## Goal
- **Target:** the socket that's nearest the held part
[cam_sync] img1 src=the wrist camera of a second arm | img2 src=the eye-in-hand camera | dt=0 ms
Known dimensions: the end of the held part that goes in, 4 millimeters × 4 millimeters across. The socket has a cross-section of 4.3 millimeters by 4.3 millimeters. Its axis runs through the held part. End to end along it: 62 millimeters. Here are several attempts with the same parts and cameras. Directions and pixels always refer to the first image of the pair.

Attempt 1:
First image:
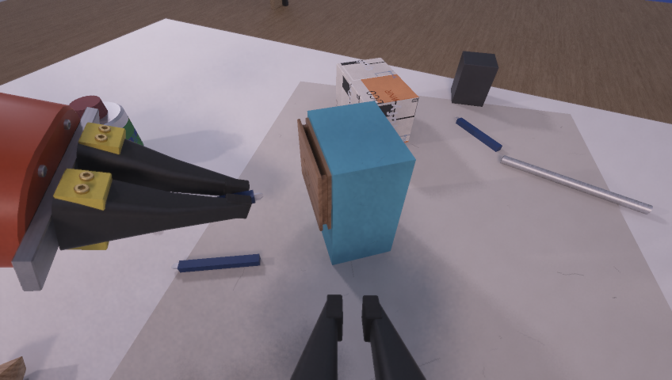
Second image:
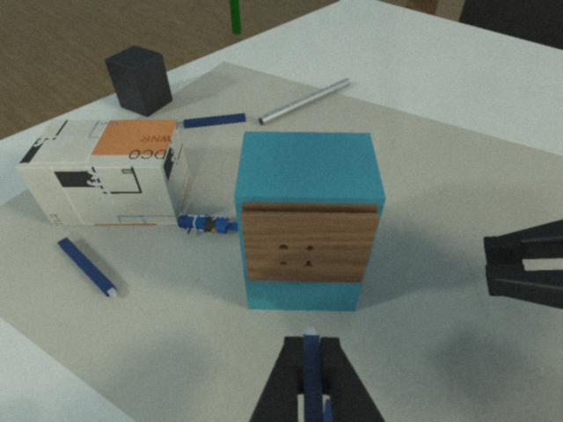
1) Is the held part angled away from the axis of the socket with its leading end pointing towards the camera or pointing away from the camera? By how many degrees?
0 degrees
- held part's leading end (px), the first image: (263, 194)
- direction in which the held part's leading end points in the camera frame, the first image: [0.97, -0.19, 0.18]

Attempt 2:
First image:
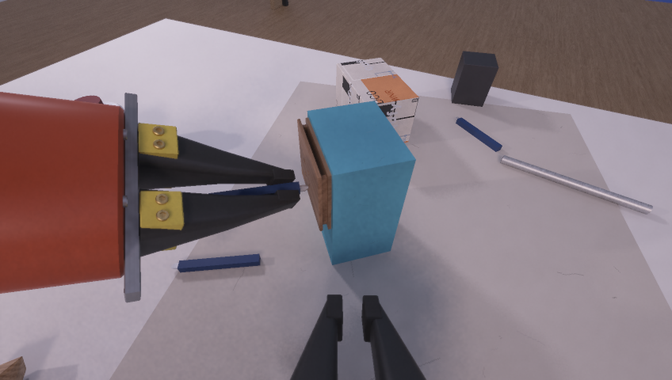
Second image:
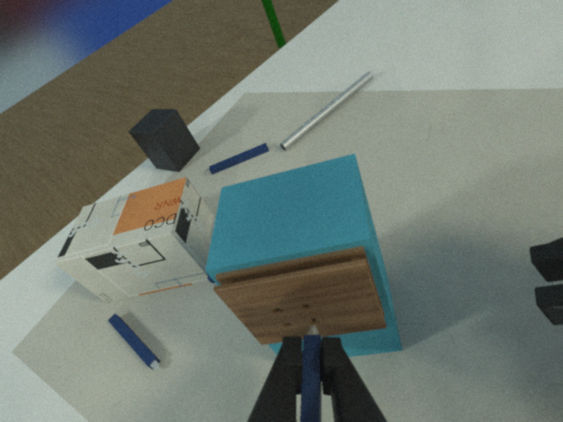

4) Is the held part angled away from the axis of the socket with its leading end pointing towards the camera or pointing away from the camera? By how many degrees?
0 degrees
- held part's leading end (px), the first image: (307, 186)
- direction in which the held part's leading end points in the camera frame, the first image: [0.98, -0.14, 0.17]

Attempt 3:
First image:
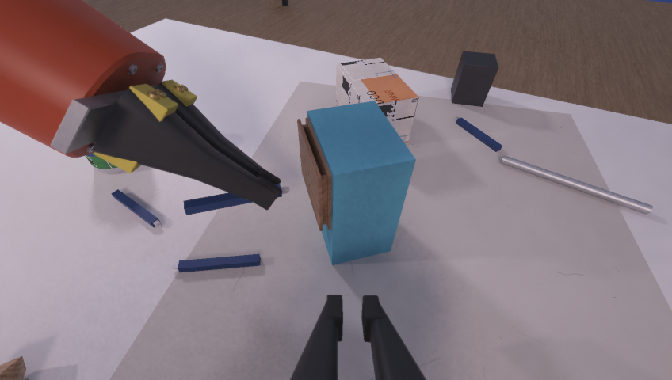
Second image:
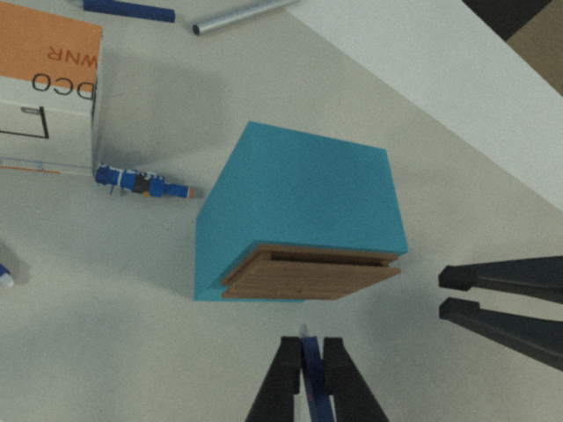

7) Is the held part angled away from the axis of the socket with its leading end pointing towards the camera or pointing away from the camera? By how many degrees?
away, 7 degrees
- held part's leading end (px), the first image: (289, 188)
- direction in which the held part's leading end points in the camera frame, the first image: [0.94, -0.19, 0.29]

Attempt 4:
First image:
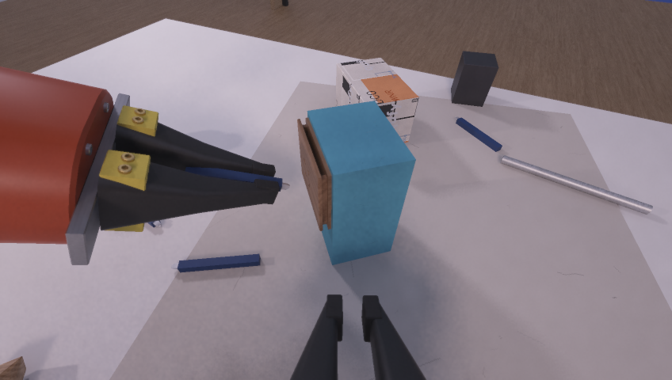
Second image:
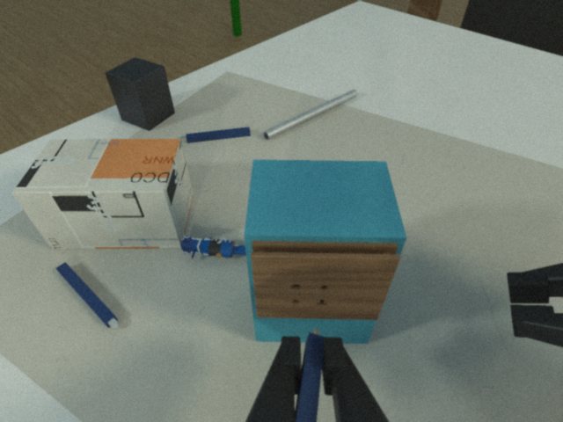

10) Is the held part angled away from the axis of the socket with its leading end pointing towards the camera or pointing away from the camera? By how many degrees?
away, 7 degrees
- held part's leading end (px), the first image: (289, 186)
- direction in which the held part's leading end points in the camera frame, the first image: [0.94, 0.14, 0.30]
